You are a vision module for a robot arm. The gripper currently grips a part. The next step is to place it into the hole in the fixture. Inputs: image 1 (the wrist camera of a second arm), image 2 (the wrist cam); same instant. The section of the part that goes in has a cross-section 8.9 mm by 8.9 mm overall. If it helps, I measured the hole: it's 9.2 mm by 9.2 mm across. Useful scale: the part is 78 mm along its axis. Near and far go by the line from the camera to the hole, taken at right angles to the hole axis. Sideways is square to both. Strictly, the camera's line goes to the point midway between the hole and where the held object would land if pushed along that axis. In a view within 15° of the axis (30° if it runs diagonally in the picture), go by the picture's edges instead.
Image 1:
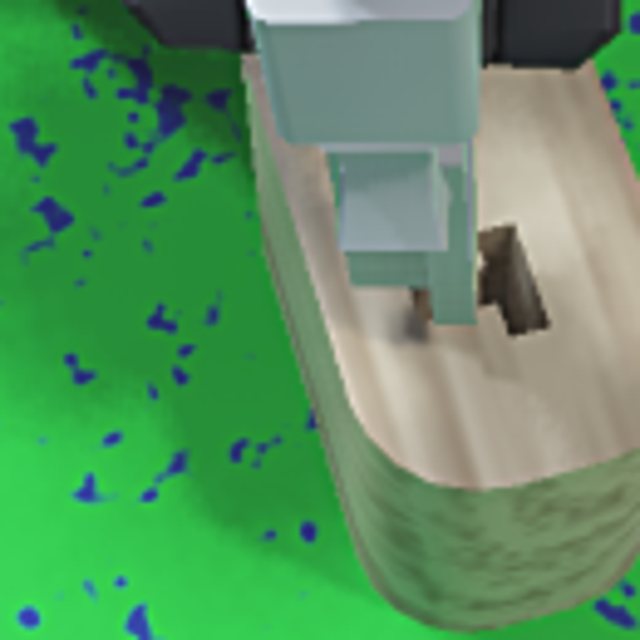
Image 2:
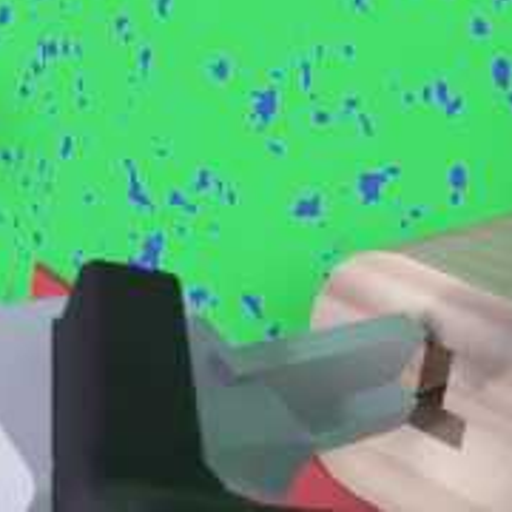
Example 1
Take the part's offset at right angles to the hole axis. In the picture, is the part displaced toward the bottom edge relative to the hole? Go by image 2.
No
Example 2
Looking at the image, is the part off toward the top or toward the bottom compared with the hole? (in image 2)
It's off toward the top of the image.
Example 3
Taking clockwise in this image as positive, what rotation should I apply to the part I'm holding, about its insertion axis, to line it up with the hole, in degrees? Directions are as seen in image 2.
-18.0°
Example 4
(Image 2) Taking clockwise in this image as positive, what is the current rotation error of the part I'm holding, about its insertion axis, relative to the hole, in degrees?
+18.0°
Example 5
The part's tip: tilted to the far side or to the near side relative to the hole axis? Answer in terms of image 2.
far side
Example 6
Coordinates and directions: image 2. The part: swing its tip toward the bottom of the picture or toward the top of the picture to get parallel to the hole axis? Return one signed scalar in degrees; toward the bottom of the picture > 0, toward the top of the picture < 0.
-3.1
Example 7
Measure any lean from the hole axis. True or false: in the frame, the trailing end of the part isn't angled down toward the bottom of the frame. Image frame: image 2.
True
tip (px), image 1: (415, 270)
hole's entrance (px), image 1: (473, 289)
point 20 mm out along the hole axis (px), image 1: (483, 147)
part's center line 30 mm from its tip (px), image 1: (383, 35)
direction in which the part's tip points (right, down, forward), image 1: [0.04, 0.37, 0.93]
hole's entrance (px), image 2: (431, 389)
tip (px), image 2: (395, 358)
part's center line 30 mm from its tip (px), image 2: (122, 419)
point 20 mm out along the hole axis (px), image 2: (273, 448)
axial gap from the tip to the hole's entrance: 6.0 mm
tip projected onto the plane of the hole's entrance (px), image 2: (438, 342)
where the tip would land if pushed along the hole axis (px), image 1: (414, 309)
